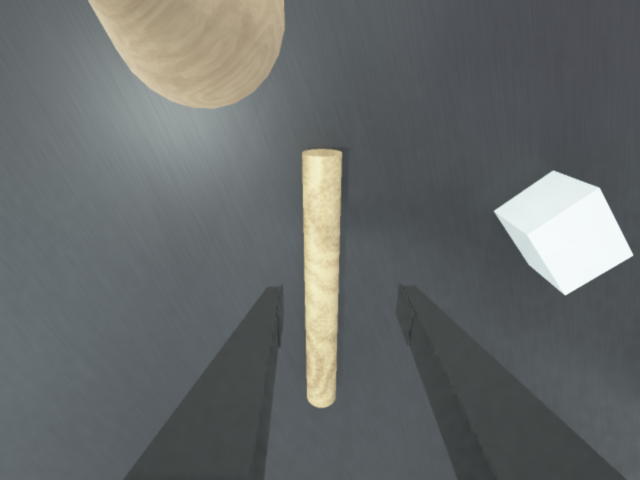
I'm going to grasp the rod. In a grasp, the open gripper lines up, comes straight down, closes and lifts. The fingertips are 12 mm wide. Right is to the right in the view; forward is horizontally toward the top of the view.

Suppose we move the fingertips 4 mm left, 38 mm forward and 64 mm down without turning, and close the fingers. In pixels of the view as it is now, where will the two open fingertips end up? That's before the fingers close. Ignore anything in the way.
(280, 149) and (363, 149)

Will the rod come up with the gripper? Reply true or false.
true
